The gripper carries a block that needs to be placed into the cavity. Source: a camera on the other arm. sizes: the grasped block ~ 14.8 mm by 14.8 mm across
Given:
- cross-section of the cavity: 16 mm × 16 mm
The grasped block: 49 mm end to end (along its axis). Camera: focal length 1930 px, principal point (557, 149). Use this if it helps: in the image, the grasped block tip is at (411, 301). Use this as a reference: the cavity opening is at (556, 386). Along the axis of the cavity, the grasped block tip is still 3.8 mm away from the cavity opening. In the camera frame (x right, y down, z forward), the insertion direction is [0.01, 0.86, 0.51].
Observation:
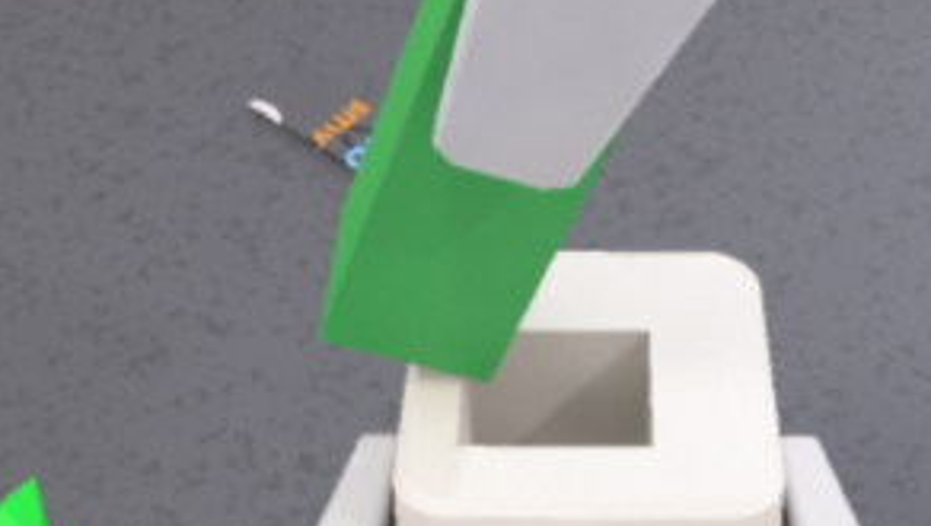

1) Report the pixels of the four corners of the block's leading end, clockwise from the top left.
(348, 227), (488, 264), (476, 379), (328, 341)
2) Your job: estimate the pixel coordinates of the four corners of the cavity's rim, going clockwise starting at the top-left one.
(467, 329), (649, 330), (654, 448), (456, 446)
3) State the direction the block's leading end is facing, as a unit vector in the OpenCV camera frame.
[-0.32, 0.66, 0.68]
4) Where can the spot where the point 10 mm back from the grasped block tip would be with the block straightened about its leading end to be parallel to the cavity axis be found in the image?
(405, 203)
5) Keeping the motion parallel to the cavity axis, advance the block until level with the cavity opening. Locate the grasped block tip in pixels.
(413, 337)
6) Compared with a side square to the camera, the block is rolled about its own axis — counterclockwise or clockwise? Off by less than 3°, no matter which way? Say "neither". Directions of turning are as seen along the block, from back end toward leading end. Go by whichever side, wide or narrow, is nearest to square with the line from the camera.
counterclockwise
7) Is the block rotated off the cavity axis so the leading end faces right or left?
left
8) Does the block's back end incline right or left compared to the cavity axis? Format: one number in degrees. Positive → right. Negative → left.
18.2
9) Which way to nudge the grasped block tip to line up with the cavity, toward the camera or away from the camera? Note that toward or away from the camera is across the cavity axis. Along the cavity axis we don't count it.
toward
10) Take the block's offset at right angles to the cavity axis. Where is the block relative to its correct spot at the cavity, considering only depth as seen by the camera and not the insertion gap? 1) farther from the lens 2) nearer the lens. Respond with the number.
1
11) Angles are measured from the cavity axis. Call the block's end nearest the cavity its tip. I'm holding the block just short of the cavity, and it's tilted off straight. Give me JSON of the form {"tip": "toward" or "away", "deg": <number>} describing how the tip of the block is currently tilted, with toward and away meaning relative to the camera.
{"tip": "away", "deg": 16.1}
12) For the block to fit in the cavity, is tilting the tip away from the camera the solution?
No
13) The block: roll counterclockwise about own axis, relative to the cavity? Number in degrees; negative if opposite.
0.0
